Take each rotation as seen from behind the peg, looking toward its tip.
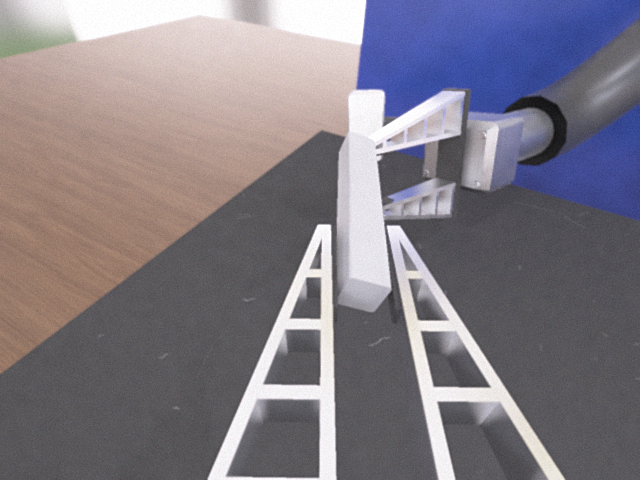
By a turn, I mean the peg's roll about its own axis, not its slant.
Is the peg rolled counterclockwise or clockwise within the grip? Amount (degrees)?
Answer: 18.7° clockwise
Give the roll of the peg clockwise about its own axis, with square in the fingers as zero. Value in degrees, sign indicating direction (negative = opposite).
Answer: 18.7
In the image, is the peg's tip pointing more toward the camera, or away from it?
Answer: Away
